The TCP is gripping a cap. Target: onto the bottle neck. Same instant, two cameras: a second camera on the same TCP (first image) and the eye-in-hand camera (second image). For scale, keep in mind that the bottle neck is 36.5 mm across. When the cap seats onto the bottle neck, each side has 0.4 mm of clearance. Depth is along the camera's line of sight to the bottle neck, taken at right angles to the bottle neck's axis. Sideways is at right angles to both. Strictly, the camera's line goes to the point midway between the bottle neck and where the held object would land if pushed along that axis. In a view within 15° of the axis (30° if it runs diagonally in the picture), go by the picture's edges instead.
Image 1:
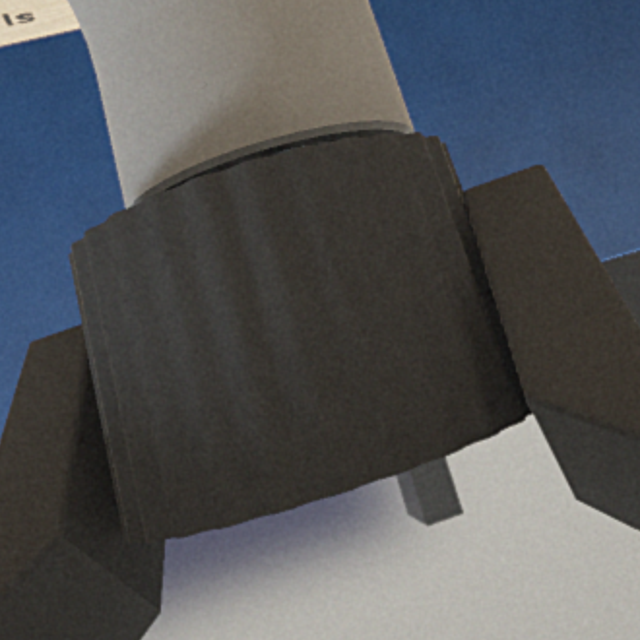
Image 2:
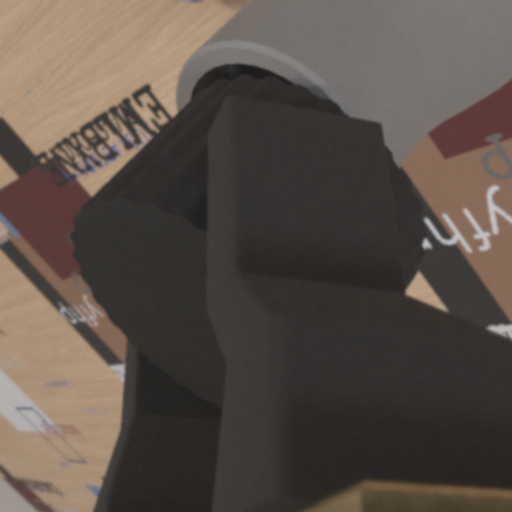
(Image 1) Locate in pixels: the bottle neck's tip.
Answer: [275, 184]
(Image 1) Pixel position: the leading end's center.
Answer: [263, 206]
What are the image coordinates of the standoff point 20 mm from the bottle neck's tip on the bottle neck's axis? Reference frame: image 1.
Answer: [322, 349]
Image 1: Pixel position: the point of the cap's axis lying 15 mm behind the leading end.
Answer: [301, 341]
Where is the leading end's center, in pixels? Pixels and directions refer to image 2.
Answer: [296, 196]
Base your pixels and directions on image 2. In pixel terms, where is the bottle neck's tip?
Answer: [268, 147]
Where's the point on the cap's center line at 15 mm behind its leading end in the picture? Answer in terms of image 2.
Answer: [243, 261]
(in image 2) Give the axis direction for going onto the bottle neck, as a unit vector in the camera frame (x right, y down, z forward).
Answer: [0.55, -0.67, 0.50]
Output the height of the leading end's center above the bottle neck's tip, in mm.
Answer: 3.8
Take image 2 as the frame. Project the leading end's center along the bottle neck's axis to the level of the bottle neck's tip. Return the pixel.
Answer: [309, 181]
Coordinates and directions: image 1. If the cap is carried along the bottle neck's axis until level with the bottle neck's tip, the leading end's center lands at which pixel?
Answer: [254, 174]
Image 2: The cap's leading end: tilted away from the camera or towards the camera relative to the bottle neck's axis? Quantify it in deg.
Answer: 0°
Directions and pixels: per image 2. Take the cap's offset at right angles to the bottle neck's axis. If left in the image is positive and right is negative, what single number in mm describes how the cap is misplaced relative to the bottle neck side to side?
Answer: -8.3 mm
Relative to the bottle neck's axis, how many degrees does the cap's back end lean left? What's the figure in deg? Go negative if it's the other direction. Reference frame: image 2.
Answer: 0
